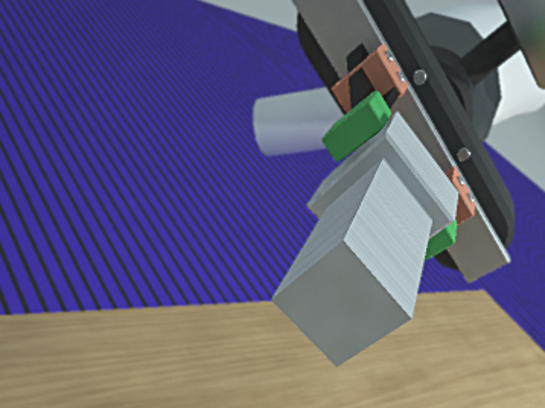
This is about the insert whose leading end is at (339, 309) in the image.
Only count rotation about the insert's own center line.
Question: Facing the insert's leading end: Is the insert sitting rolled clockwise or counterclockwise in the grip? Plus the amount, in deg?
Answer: counterclockwise, 6°
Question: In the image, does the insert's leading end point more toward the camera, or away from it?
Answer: toward
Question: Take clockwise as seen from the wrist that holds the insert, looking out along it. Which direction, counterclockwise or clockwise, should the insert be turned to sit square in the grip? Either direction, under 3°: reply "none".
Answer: counterclockwise
